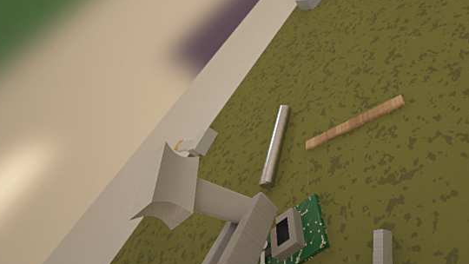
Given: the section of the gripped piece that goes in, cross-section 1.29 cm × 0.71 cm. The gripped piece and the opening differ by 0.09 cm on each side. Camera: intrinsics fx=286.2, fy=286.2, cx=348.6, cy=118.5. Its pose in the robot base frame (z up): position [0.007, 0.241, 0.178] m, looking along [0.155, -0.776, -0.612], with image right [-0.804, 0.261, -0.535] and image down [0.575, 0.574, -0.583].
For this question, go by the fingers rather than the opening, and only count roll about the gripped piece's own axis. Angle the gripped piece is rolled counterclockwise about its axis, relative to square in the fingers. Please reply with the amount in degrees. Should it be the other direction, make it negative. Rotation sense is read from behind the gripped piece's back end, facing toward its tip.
0
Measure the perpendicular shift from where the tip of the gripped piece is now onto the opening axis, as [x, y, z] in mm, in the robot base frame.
[2.9, 0.9, 0.0]
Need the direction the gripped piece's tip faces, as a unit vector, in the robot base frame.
[-0.06, -0.10, -0.99]
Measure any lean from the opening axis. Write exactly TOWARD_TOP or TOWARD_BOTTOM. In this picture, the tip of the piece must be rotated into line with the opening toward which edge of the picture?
TOWARD_BOTTOM
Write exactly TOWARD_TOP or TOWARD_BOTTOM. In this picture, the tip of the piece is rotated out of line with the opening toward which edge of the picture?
TOWARD_TOP
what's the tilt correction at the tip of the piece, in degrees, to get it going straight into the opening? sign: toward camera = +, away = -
+2°
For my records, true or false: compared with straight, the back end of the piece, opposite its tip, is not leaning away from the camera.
True
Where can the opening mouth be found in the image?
(282, 231)
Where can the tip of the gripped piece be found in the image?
(270, 219)
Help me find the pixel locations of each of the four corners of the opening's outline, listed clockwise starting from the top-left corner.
(275, 224), (287, 216), (289, 238), (277, 247)
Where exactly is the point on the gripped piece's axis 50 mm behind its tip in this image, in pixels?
(185, 190)
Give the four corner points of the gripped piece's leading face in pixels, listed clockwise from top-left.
(265, 212), (274, 206), (276, 226), (267, 232)
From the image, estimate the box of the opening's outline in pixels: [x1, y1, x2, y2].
[275, 216, 289, 247]
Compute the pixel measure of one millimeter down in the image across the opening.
1.9
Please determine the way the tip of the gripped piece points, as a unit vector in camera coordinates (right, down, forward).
[0.55, 0.49, 0.68]
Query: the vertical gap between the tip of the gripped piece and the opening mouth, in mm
12.7 mm
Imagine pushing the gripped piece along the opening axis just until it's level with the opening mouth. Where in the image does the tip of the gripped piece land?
(286, 227)
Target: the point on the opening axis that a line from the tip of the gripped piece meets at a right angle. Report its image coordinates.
(266, 223)
